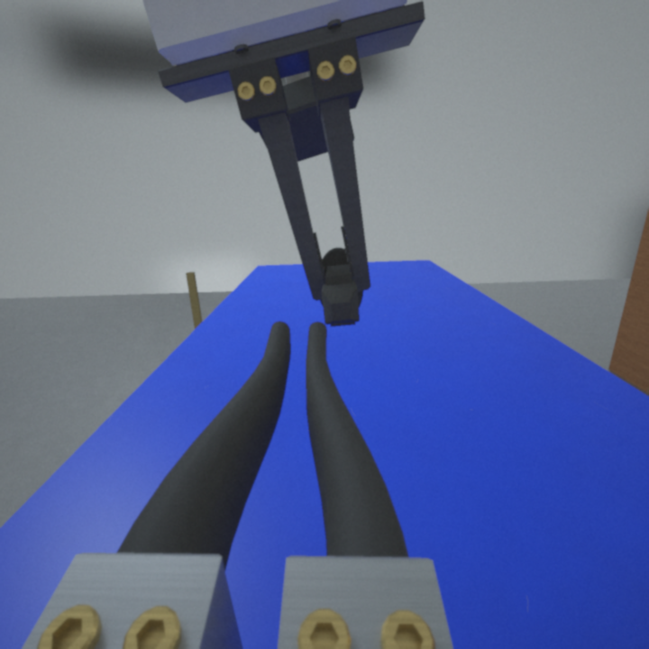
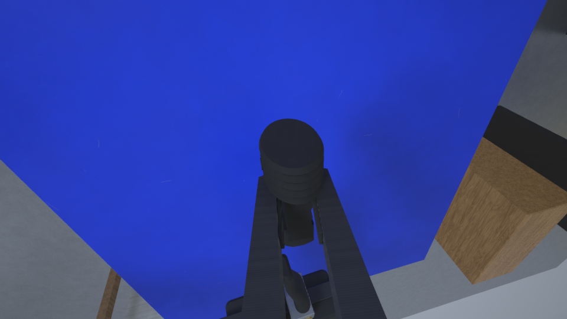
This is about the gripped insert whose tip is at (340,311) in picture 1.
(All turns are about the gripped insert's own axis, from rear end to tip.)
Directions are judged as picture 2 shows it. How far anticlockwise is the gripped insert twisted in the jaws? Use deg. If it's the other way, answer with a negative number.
7
